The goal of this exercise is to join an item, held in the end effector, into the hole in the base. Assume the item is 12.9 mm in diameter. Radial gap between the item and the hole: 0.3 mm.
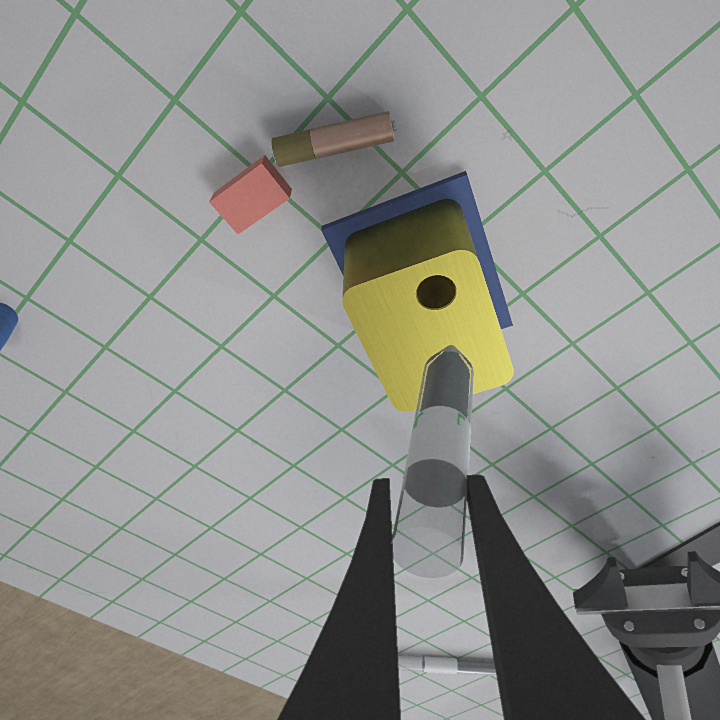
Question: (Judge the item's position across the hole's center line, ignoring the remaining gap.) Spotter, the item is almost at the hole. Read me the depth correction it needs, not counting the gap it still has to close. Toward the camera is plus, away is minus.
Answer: -11 mm
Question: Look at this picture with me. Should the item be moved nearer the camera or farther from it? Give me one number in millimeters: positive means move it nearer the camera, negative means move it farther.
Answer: -11 mm
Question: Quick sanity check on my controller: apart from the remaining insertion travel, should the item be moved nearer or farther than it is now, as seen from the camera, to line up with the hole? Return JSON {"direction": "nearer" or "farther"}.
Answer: {"direction": "farther"}
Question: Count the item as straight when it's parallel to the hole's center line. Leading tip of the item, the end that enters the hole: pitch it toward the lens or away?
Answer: Toward the lens
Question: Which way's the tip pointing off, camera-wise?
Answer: Away from the camera.
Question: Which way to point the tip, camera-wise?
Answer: Toward the camera.
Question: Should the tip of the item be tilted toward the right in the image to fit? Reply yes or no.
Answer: no
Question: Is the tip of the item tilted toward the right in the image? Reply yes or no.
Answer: yes
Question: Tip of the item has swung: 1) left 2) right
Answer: 2
